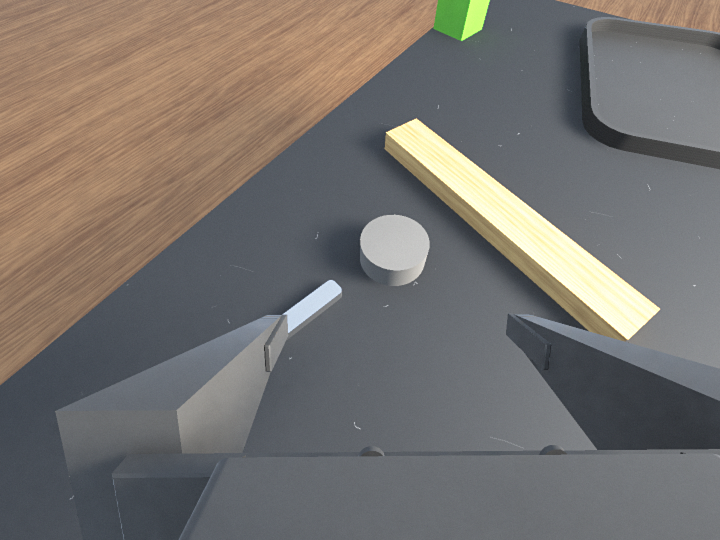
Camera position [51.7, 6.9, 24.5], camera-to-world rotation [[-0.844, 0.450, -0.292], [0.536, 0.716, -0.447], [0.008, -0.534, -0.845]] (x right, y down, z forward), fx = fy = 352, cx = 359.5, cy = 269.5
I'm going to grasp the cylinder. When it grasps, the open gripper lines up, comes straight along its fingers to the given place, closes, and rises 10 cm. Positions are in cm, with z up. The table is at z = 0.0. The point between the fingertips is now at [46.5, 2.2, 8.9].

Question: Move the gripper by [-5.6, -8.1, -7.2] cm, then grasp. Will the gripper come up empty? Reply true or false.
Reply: false

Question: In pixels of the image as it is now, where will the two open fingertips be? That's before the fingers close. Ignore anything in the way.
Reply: [320, 246] and [451, 246]

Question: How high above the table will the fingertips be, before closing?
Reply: 1.7 cm

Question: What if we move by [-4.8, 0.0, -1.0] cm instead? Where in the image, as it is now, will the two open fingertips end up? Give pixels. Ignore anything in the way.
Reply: [370, 288] and [563, 287]

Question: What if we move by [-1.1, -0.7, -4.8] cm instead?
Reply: [312, 338] and [483, 337]
